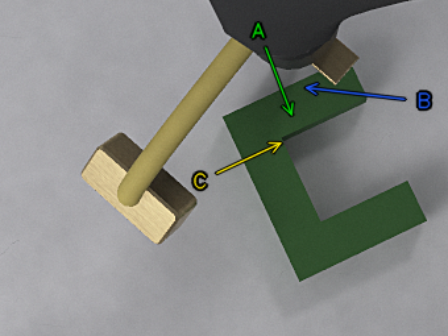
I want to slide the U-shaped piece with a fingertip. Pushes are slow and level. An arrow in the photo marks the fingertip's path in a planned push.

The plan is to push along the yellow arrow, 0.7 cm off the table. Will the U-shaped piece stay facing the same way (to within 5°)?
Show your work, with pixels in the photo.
The push goes from (216, 173) to (280, 143).
In the photo, it goes mostly right.
The center of mass is at (313, 175).
The push's line passes above the center of mass.
Pushing right, above the center of mass, turns it clockwise.
Answer: No
